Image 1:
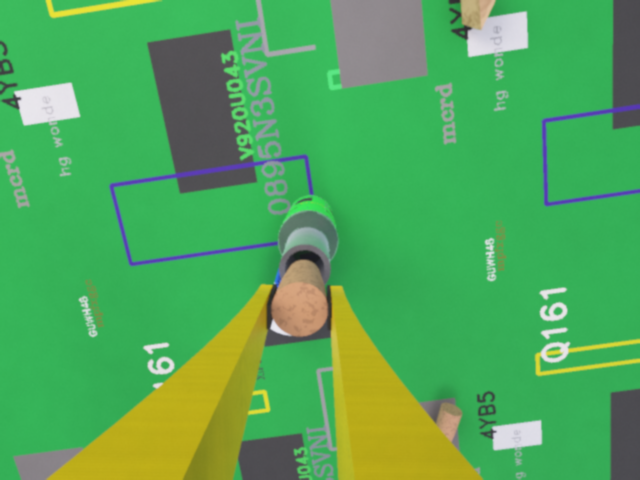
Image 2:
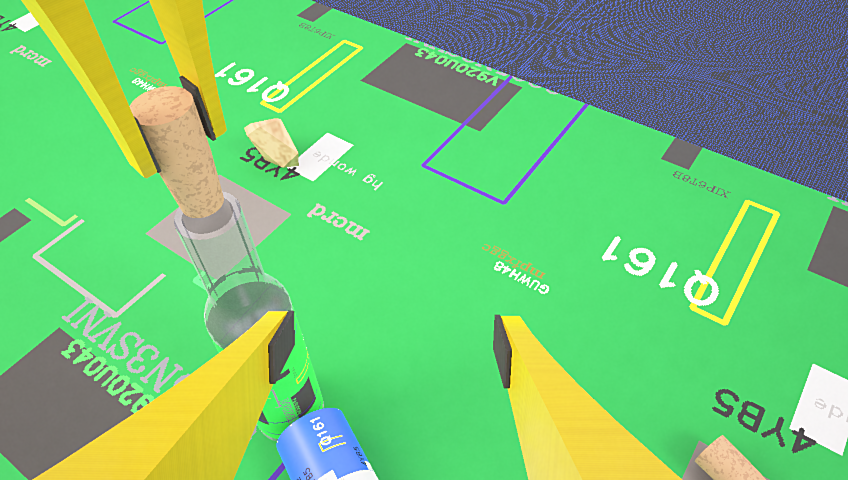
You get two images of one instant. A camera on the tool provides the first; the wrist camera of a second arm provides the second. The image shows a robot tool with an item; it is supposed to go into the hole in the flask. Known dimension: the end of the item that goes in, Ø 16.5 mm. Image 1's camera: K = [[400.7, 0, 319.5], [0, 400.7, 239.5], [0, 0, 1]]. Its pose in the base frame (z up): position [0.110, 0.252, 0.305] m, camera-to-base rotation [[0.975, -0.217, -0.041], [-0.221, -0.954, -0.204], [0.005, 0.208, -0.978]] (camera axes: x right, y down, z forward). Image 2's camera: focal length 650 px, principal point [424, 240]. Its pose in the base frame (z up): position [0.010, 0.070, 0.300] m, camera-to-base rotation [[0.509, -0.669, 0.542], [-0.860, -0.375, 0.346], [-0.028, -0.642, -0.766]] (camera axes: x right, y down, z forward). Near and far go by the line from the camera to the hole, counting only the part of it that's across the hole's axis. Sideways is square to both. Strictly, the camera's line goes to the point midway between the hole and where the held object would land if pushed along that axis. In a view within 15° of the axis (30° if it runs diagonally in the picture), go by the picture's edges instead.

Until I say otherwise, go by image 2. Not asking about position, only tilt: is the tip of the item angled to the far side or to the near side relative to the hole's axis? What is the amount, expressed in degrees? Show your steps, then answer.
Tip at [202, 202]
30 mm back along its center line: [170, 128]
If it were straight, that would be at [171, 130]
The difference has a component of 1.8 px to the far side
At about 2.19 px/mm, that's 1.8 / 2.19 = 0.8 mm
Its tail end leans asin(0.8 / 30) = 2° that way, so its tip points to the near side
Answer: Near side, 2 deg
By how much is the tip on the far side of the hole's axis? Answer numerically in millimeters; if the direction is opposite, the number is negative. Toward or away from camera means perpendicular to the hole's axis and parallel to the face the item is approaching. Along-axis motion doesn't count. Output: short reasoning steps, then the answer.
Image 2: tip at [202, 202], hole at [207, 214]
Image 1: tip at [303, 276], hole at [304, 269]
Let g be the gap along the axis, d the offset away from image 2's camera, and s the offset to the right in image 2
s ≈ 0.0 mm
In image 2 it looks 4.0 mm out along the axis: 0.72 g + 0.69 d = 4.0
In image 1 it looks 2.7 mm out along the axis: 0.28 g - 0.94 d + 0.2 s = 2.7
Solving: g = 6.5 mm, d = -0.9 mm
Answer: -0.9
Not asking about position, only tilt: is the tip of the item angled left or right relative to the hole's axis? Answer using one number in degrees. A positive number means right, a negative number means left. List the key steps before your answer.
Tip at [202, 202]
30 mm back along its center line: [170, 128]
If it were straight, that would be at [171, 130]
The difference has a component of 0.6 px left
At about 3.69 px/mm, that's 0.6 / 3.69 = 0.2 mm
Its tail end leans asin(0.2 / 30) = 0° that way
Answer: 0
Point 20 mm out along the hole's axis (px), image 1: [303, 284]
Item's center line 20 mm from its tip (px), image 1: [301, 291]
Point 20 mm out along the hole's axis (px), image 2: [188, 170]
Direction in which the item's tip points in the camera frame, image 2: [0.05, 0.66, 0.75]
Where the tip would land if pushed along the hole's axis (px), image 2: [208, 216]
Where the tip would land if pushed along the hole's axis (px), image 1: [304, 271]
